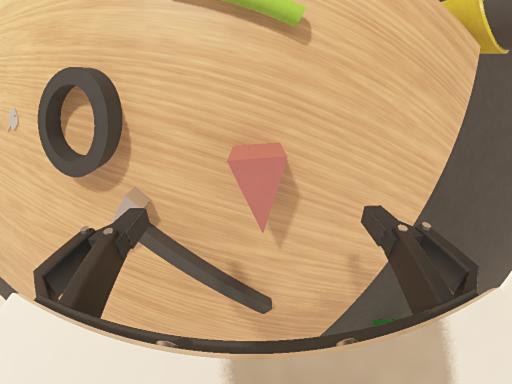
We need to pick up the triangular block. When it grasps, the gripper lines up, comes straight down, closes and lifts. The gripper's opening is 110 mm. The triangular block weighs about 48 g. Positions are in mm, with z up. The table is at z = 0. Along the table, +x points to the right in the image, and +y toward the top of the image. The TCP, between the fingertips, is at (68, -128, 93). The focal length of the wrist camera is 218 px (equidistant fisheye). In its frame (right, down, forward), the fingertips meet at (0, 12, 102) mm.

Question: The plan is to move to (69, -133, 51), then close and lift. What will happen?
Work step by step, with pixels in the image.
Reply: Open fingertips: (176, 191) and (336, 190)
Their height above the table: 51 mm
Way in: clear.
Between the pads: nothing. They close 6 mm short of it.
Answer: The fingers miss it, and close on air.
